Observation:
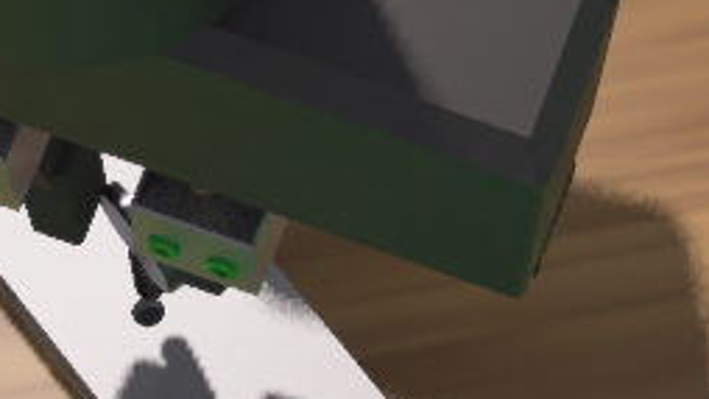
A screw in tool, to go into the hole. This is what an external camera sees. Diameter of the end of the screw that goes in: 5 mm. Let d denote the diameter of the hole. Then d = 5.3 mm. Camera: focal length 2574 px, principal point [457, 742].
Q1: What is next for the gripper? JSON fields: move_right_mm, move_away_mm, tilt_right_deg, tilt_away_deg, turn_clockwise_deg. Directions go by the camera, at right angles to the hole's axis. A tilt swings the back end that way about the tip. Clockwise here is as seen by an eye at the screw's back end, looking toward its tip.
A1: {"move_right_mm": -1.5, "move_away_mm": 1.0, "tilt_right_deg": -2, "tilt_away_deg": 7, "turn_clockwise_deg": 0}
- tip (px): [150, 286]
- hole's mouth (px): [148, 312]
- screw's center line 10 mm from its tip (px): [146, 262]
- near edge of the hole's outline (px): [152, 326]

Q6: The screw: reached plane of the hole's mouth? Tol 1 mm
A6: no
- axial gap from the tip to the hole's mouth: 10.0 mm
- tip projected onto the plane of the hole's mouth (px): [158, 314]
